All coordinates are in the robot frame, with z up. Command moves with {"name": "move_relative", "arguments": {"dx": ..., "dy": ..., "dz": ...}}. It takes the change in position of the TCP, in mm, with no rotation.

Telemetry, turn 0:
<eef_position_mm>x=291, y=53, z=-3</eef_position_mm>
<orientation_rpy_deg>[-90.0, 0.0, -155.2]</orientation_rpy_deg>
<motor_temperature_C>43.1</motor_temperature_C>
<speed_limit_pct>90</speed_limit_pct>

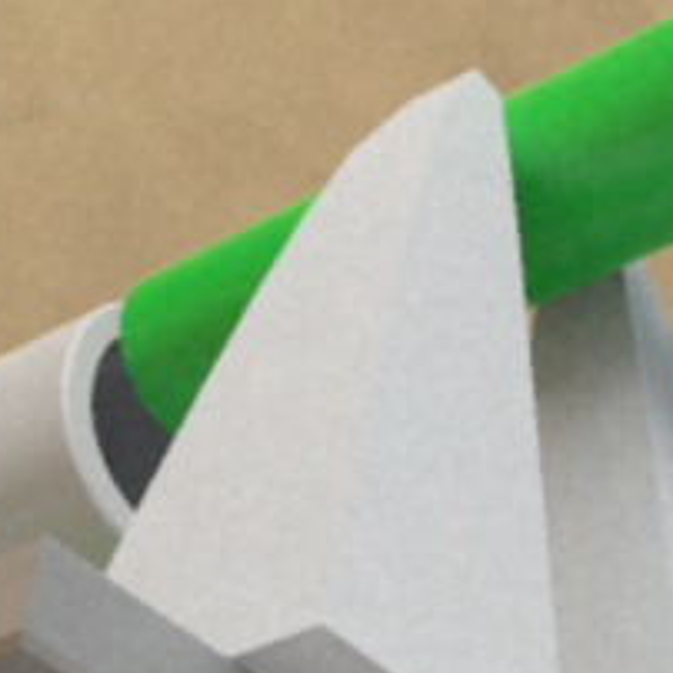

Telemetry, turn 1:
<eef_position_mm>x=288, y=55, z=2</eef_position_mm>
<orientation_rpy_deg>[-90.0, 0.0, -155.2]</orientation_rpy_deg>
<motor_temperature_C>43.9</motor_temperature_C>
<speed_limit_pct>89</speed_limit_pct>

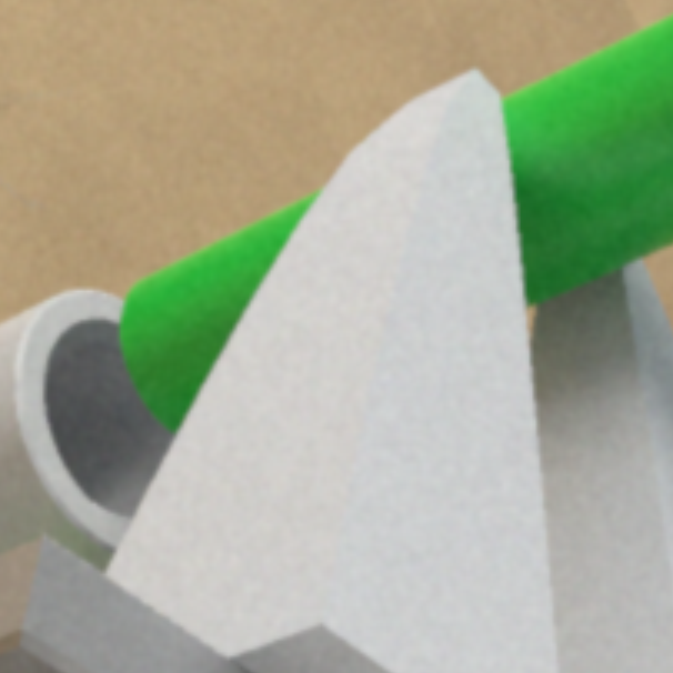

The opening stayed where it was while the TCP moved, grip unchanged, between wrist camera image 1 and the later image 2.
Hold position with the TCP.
{"name": "move_relative", "arguments": {"dx": 0, "dy": 0, "dz": 0}}

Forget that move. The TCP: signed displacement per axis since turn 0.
x=-3, y=2, z=5

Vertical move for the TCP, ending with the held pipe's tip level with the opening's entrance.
{"name": "move_relative", "arguments": {"dx": 0, "dy": 0, "dz": -6}}
